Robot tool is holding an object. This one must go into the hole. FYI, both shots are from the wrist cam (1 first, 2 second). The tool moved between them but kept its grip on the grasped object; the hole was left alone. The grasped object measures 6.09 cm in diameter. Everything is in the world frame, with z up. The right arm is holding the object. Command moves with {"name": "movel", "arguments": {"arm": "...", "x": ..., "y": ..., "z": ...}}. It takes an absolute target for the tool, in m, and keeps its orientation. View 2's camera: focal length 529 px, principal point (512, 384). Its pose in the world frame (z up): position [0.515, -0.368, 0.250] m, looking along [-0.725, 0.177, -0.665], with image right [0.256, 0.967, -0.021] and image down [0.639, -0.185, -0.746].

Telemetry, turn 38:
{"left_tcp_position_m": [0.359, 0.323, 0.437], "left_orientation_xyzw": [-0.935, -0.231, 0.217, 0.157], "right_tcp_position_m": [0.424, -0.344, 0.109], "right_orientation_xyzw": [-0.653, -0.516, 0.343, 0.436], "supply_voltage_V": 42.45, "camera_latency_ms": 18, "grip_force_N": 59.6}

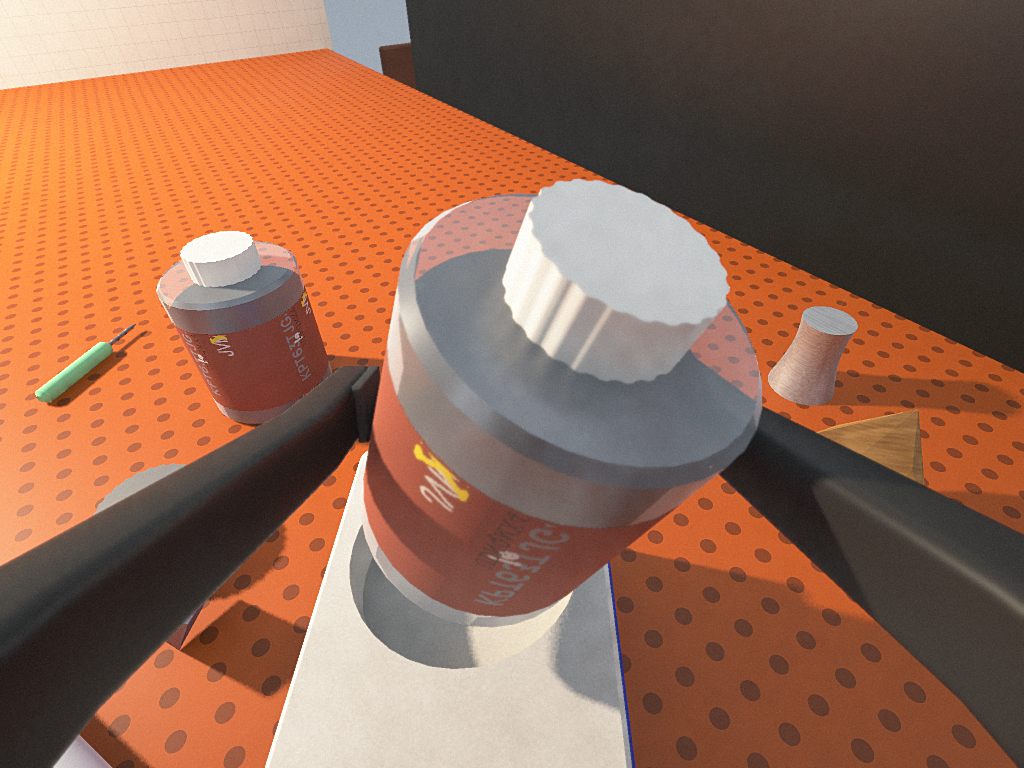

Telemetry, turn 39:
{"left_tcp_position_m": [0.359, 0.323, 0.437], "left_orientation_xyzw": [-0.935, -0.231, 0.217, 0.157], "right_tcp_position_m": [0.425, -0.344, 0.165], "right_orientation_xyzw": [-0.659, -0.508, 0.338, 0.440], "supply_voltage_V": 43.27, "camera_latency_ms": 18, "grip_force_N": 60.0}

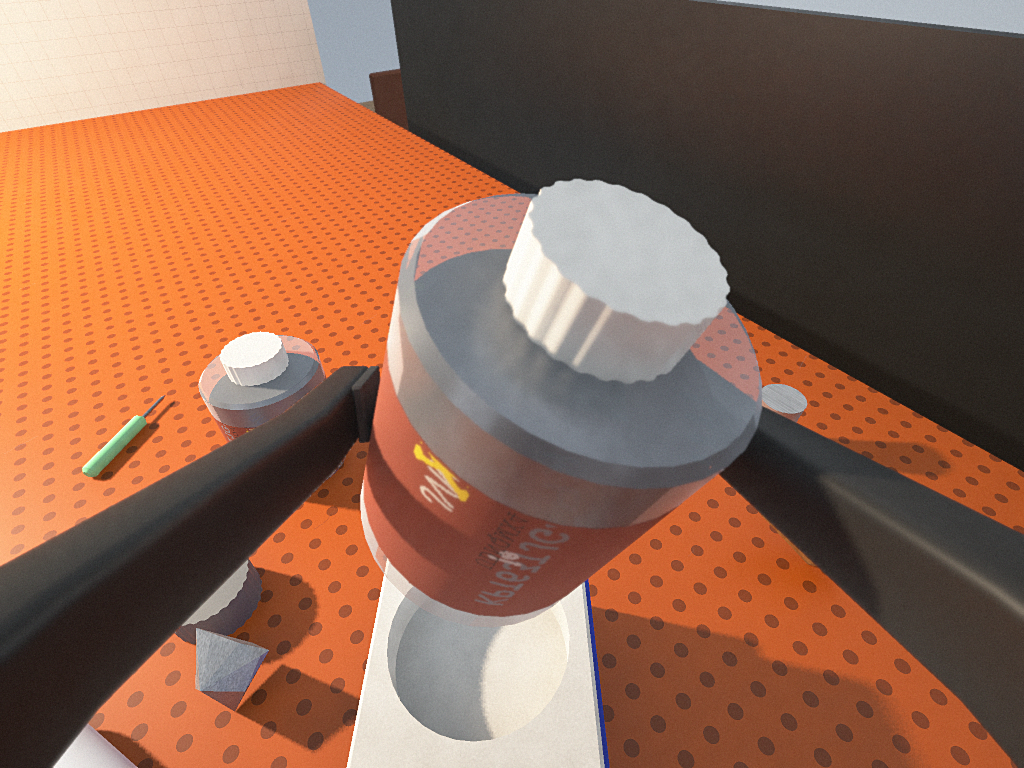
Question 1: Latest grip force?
60.0 N
